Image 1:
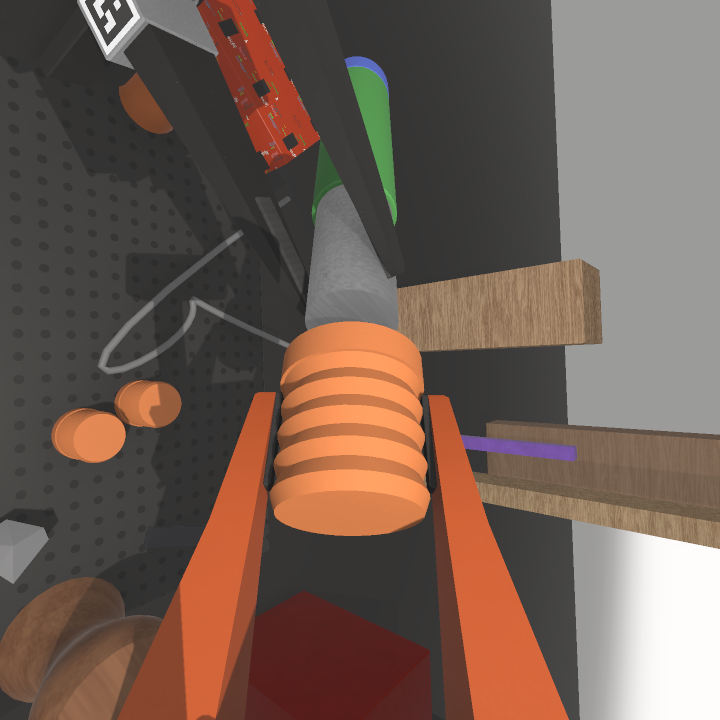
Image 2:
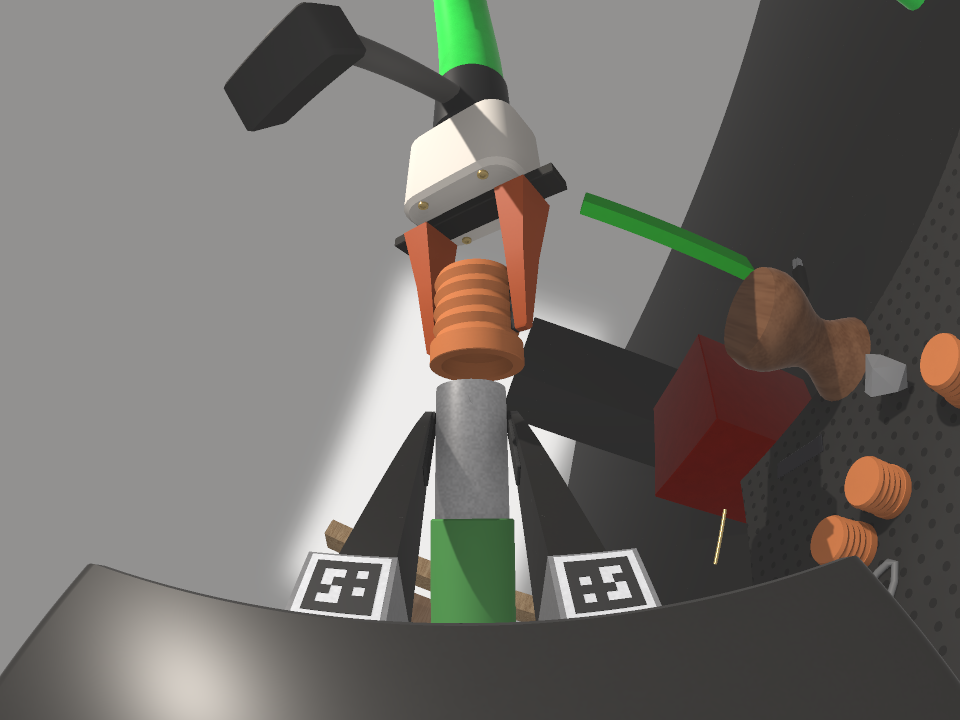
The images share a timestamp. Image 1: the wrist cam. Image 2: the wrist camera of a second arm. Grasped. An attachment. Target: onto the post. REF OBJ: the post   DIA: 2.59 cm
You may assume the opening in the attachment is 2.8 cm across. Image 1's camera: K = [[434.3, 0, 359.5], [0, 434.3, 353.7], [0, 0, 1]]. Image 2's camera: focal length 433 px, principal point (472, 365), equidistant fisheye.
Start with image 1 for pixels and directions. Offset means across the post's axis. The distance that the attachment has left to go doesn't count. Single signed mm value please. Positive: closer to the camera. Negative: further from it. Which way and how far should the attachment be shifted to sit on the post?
5.0

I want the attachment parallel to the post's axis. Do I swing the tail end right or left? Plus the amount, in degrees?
right, 0.1 degrees

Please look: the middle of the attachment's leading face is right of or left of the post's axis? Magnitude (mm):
right, 0.5 mm

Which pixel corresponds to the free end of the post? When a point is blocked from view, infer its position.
(351, 323)

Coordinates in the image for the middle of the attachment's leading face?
(352, 365)

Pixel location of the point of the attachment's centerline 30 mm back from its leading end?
(350, 472)

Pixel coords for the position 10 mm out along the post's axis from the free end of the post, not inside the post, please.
(351, 351)

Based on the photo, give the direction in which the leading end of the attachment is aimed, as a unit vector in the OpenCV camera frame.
[0.01, -0.80, 0.60]

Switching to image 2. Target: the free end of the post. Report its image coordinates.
(470, 390)

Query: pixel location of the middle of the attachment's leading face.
(477, 367)

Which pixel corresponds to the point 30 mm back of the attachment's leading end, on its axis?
(476, 300)

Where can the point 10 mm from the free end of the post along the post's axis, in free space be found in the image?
(470, 365)

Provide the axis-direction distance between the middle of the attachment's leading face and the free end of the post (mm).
10.9 mm

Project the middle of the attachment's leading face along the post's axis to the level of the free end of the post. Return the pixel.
(477, 393)

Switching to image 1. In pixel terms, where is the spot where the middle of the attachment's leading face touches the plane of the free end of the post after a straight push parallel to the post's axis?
(353, 334)

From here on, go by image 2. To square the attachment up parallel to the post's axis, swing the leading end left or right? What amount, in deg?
0.0 degrees
